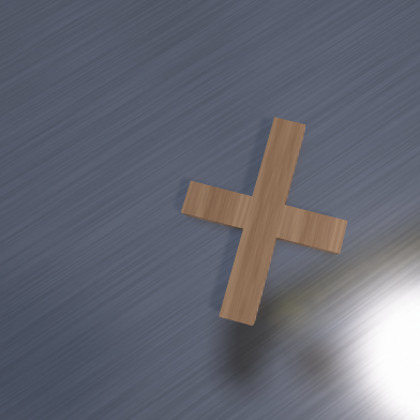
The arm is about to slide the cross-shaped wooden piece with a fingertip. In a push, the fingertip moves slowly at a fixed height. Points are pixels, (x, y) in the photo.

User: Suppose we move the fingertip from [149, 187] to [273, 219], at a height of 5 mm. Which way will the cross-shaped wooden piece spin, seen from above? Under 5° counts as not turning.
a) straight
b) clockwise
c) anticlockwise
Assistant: a
